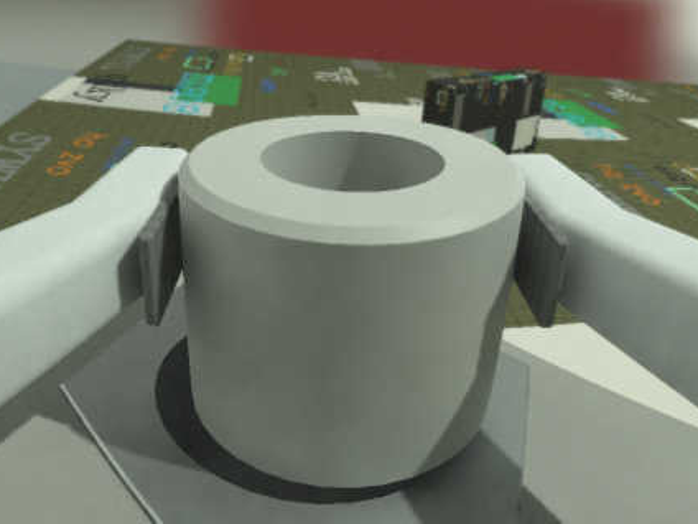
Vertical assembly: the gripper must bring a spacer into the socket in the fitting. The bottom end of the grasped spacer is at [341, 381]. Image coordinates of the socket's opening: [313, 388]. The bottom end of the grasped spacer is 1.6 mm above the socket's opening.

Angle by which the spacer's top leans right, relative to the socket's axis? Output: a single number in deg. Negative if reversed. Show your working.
Leading end at [341, 381]
30 mm back along its center line: [352, 173]
If it were straight, that would be at [371, 173]
The difference has a component of 19.3 px left
At about 8.81 px/mm, that's 19.3 / 8.81 = 2.2 mm
Its top leans asin(2.2 / 30) = 4° that way, so its leading end points right
=> -4
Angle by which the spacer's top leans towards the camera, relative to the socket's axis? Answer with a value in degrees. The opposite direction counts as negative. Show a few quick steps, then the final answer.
If it were straight, the spacer would be seen about 51° from end-on
It's seen about 51° from end-on
Its top leans 51 - 51 = 0°
=> 0
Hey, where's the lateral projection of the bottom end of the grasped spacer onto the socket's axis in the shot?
[314, 379]
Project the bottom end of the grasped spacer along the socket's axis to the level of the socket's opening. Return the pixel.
[339, 389]
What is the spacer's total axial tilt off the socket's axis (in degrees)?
4°
